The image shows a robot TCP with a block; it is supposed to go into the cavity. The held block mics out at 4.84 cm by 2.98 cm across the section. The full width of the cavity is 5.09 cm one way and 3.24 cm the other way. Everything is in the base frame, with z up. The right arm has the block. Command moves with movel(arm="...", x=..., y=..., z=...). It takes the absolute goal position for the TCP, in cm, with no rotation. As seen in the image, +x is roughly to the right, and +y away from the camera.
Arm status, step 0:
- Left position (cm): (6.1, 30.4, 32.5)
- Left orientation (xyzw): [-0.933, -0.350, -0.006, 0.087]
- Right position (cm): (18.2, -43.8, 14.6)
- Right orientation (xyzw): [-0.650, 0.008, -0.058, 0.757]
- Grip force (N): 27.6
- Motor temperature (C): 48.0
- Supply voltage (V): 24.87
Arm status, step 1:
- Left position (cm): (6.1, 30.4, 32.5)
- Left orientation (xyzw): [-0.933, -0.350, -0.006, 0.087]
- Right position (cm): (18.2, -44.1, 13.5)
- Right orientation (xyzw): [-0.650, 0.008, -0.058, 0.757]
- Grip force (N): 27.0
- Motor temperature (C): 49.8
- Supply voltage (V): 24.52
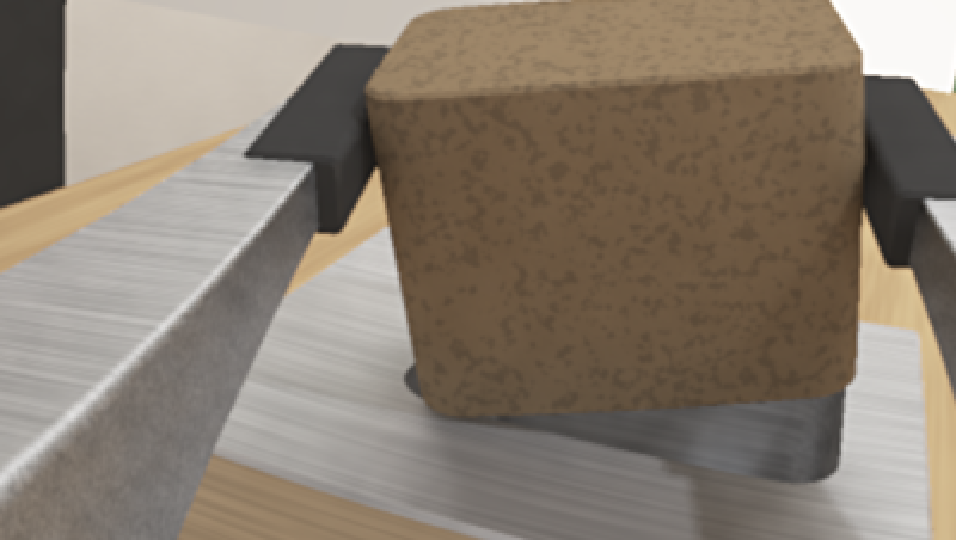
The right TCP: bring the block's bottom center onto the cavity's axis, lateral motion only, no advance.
movel(arm="right", x=18.3, y=-44.0, z=13.5)
